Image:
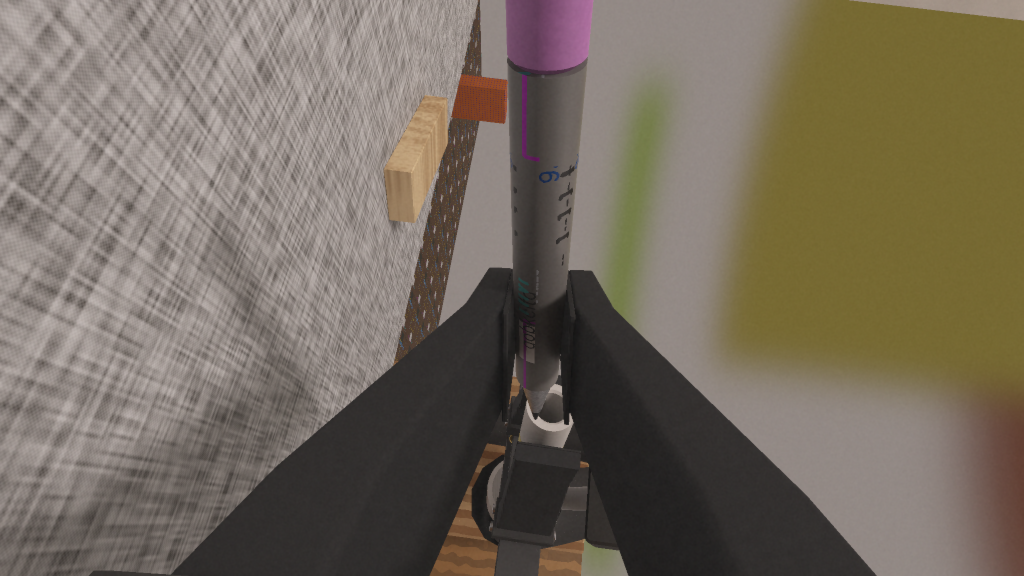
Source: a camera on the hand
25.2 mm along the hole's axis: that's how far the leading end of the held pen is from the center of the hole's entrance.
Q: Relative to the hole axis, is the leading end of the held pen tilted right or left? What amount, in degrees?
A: Right, 6°
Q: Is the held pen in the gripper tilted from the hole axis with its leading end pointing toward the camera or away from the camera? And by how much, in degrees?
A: Toward, 1°
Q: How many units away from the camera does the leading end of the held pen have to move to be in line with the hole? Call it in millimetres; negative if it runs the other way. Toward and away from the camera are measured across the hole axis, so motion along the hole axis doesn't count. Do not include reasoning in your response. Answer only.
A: 17
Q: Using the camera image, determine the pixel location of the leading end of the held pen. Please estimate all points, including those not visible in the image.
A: [535, 418]
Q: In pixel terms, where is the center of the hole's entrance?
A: [551, 406]
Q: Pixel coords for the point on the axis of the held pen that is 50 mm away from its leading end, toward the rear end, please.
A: [539, 312]
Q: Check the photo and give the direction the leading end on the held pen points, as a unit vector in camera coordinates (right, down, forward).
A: [0.02, 0.66, 0.75]
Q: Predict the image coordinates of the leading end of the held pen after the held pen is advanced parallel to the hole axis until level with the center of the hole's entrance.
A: [527, 448]
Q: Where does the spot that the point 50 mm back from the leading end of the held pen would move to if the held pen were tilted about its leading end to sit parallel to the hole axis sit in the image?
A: [561, 323]
